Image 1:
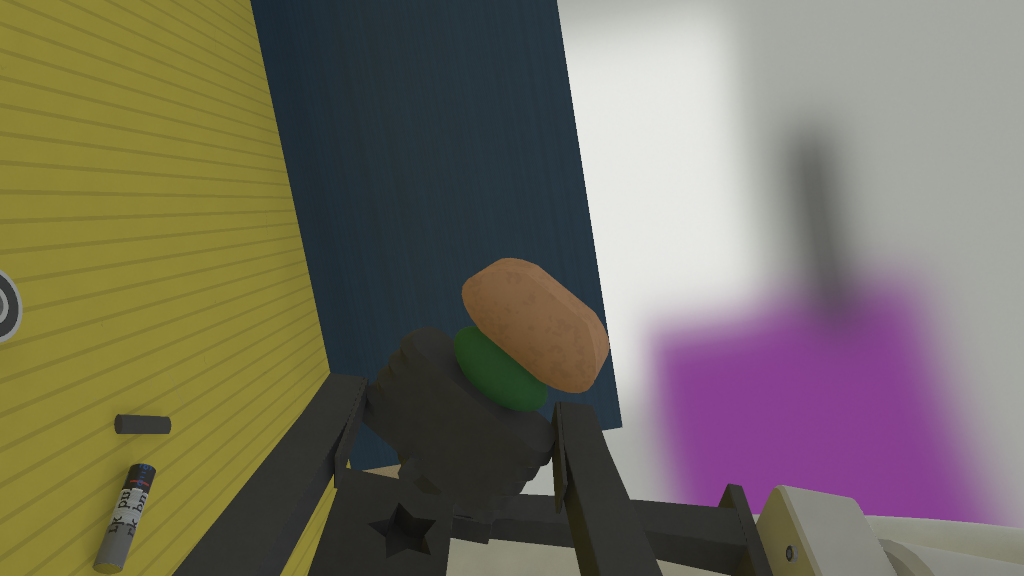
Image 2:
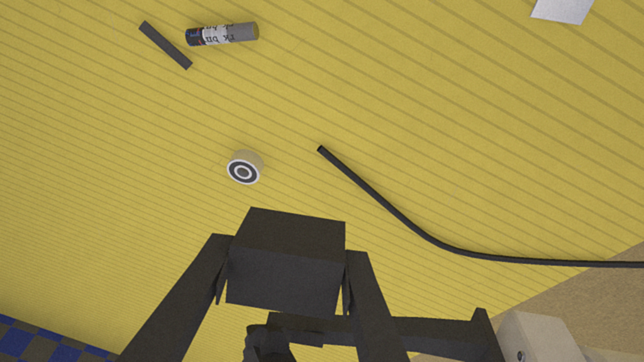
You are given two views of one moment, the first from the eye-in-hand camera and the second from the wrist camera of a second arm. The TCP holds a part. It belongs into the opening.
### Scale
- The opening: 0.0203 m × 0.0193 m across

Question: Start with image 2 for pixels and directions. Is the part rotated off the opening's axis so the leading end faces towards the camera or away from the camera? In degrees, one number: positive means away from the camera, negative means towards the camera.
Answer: 19
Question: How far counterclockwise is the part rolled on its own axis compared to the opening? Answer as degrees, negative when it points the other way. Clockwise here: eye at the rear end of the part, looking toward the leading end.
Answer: -21
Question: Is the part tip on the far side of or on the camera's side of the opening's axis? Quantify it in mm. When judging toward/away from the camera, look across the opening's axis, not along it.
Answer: far side, 1 mm
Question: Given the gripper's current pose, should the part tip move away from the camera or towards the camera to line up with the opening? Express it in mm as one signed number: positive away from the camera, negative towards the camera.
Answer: -1
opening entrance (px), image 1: [404, 531]
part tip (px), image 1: [414, 473]
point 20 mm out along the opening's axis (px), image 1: [418, 479]
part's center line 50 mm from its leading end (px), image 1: [520, 344]
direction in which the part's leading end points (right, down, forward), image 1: [-0.56, 0.73, 0.39]
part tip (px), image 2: [273, 327]
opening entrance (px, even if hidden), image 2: [279, 290]
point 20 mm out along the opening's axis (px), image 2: [274, 328]
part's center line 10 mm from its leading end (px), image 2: [270, 349]
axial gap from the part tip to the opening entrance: 21 mm
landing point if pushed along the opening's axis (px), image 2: [278, 288]
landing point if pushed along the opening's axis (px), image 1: [399, 528]
